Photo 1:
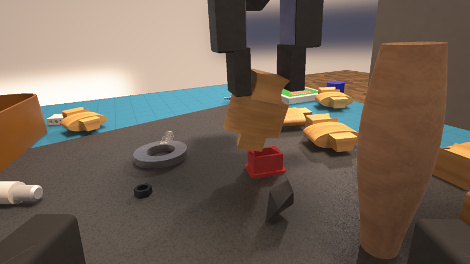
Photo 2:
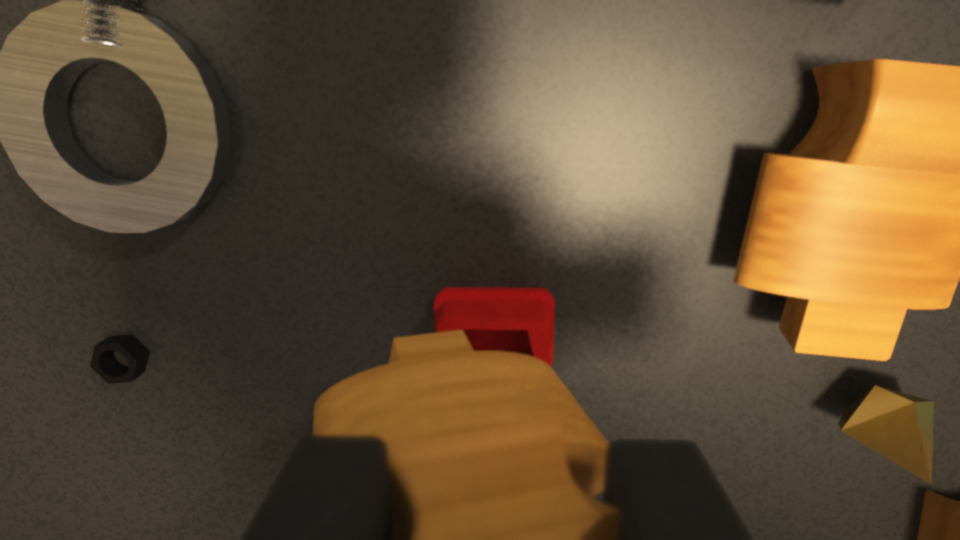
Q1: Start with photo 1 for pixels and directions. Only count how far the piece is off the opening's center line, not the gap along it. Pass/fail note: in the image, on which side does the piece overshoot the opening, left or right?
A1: Left
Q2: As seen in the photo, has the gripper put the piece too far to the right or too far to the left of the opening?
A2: It has put it too far to the left.
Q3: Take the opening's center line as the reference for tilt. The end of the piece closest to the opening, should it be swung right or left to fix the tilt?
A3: It should be swung right.
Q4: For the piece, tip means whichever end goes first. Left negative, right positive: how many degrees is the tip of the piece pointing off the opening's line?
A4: -17°
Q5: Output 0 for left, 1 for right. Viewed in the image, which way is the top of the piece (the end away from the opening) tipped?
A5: 1
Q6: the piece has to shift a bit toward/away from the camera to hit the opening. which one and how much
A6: away, 2.0 mm
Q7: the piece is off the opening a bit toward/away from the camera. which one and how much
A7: toward, 2.0 mm
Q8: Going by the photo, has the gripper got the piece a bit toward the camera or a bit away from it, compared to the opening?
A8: A bit toward the camera, 2.0 mm.
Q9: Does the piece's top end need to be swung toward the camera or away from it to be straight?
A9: The top end needs to be swung toward the camera.
